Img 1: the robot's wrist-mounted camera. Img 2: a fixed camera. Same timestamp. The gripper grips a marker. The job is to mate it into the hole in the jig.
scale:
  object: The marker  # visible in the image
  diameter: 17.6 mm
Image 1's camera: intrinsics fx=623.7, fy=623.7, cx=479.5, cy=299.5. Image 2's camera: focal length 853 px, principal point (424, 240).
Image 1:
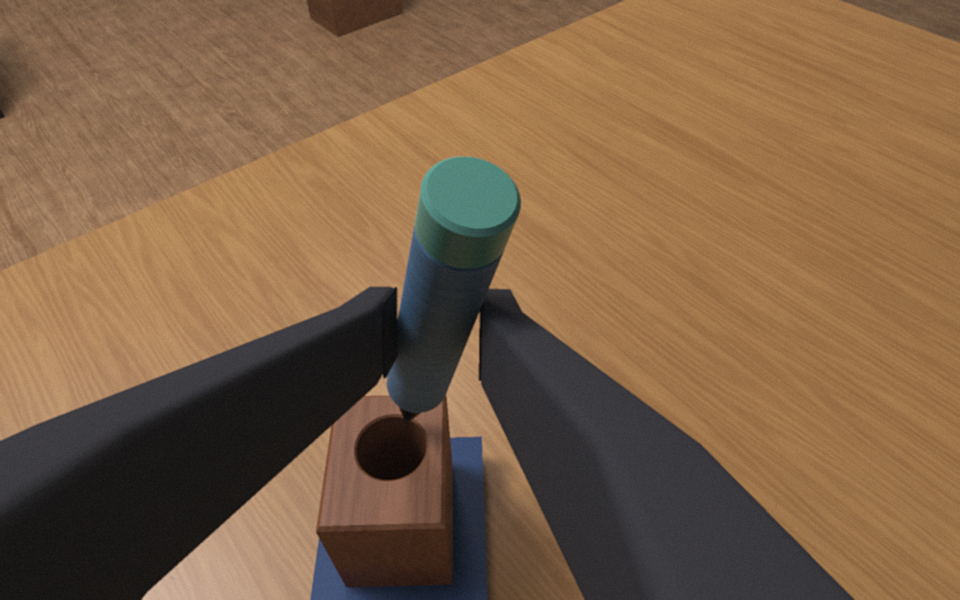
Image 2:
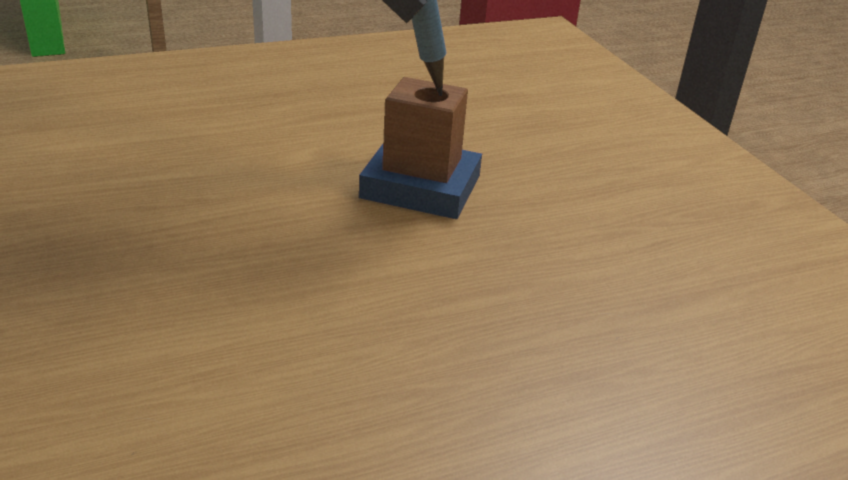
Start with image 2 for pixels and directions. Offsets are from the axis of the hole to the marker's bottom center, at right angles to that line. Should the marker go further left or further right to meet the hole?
left
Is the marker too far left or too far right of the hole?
right
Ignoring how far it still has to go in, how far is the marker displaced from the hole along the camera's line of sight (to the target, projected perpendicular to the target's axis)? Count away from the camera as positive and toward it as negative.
-6.9 mm
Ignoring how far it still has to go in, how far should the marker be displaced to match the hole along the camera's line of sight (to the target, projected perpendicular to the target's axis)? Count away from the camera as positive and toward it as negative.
+6.9 mm
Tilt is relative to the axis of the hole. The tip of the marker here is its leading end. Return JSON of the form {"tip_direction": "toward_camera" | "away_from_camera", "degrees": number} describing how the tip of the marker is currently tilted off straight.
{"tip_direction": "away_from_camera", "degrees": 8}
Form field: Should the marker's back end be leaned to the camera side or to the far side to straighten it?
The back end should be leaned 8° to the far side.
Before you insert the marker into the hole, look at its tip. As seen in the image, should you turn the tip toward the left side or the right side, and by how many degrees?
The left side, 13 degrees
